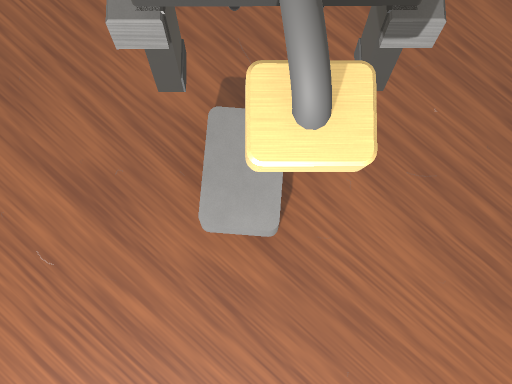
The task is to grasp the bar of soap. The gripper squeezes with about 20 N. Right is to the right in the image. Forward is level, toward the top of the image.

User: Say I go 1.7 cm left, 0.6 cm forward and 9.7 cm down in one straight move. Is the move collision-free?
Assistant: Yes.
